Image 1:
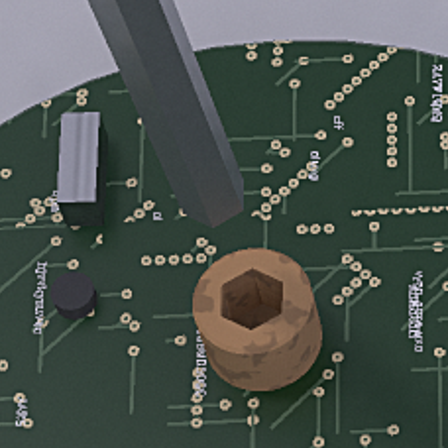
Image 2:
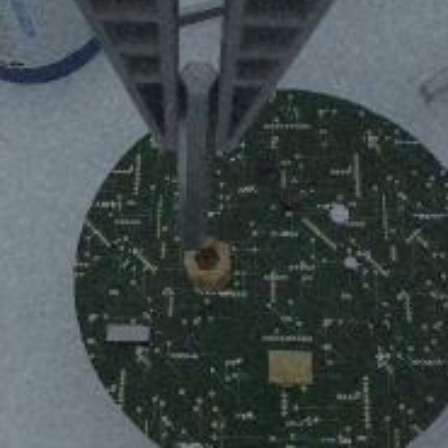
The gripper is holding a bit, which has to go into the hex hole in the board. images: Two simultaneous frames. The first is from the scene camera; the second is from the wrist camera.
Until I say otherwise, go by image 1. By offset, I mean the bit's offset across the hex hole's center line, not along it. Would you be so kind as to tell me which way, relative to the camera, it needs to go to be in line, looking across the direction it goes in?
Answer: Toward the camera
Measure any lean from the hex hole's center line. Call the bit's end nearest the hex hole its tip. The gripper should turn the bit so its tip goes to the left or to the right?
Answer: So the tip goes to the left.
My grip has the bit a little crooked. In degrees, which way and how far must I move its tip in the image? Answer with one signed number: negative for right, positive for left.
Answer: 3°
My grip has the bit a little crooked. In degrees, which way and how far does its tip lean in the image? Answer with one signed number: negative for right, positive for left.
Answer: -3°
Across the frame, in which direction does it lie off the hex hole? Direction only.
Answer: left
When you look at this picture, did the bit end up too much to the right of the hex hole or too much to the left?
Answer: left
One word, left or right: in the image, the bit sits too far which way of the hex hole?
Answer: left
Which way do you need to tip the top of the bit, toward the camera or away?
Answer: away
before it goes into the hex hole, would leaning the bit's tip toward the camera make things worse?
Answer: no
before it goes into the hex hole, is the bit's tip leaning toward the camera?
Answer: no
